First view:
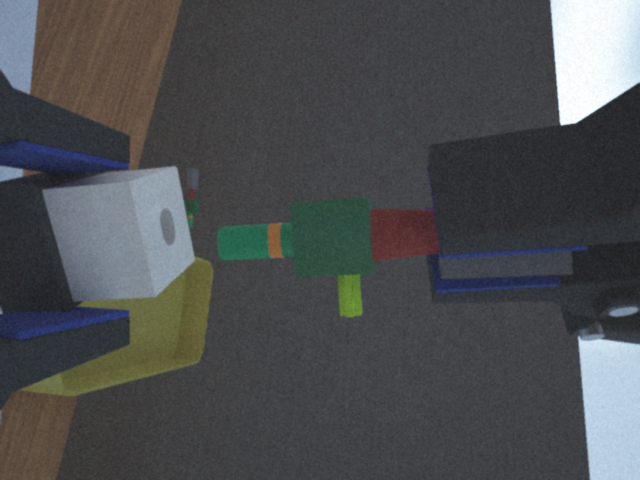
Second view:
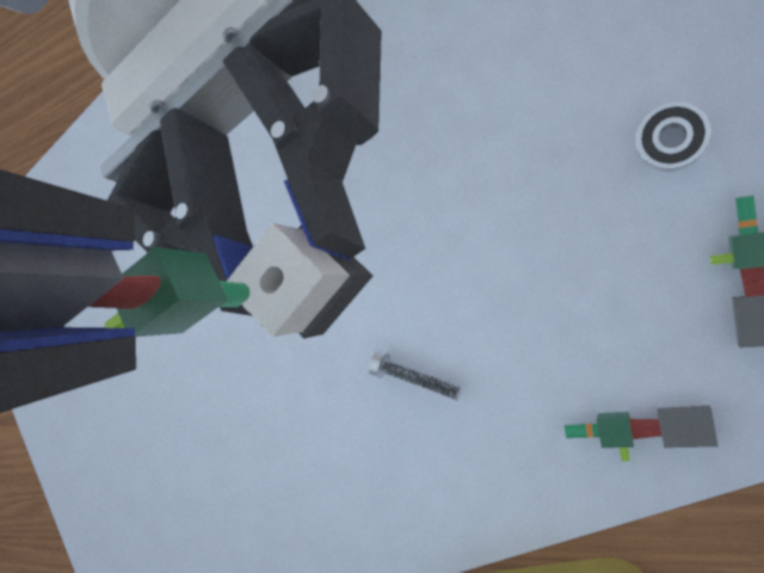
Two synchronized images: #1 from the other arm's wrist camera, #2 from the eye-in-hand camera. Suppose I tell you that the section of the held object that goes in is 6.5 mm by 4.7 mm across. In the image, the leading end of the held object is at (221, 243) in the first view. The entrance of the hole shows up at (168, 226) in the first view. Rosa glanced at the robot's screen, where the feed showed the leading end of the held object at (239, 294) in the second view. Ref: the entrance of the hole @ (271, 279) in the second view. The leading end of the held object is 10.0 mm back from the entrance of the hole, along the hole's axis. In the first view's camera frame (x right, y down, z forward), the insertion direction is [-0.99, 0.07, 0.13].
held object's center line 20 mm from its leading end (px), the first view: (322, 237)
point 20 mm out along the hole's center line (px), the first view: (268, 218)
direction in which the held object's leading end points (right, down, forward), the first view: [-0.98, 0.05, 0.17]
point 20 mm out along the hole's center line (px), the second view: (223, 279)
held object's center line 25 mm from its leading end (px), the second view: (159, 293)
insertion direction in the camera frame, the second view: [0.32, 0.00, 0.95]
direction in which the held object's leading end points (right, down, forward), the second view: [0.36, 0.03, 0.93]
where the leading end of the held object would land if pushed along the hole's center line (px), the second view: (262, 293)
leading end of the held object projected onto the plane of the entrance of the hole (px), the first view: (173, 247)

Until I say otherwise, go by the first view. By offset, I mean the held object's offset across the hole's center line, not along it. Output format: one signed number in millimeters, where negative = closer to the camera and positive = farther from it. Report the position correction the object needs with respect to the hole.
-1.5

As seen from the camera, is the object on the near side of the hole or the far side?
far

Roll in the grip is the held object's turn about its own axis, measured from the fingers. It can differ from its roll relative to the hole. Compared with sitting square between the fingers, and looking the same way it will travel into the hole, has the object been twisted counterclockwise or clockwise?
counterclockwise

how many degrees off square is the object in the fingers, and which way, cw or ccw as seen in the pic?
31° ccw

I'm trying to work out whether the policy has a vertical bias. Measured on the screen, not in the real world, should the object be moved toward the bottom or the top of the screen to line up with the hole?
Top

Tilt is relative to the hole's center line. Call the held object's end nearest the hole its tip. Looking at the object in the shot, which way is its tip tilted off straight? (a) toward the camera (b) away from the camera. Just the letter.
b

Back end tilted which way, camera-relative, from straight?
Toward the camera.

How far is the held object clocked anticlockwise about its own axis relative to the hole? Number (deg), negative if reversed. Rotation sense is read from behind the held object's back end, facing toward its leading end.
-16

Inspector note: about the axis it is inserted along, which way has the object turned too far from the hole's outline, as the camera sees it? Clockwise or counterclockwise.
clockwise

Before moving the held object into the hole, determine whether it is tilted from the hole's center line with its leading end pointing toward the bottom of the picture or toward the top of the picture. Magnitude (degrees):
1° up
